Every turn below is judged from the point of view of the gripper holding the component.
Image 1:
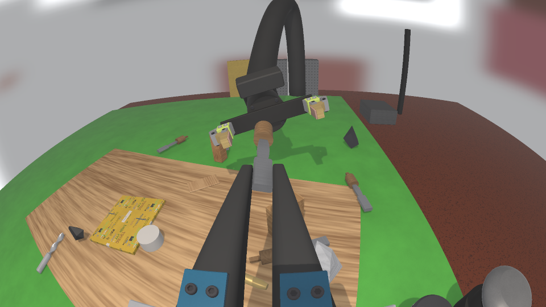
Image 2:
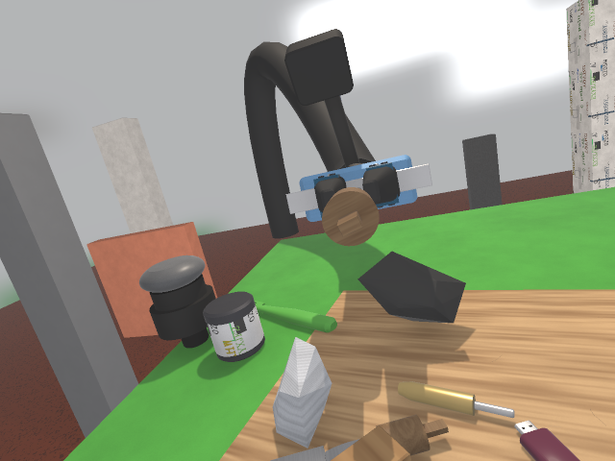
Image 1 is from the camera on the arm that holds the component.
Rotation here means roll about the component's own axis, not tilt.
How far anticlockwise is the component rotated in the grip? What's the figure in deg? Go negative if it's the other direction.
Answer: -15.4

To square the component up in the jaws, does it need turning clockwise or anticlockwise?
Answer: anticlockwise
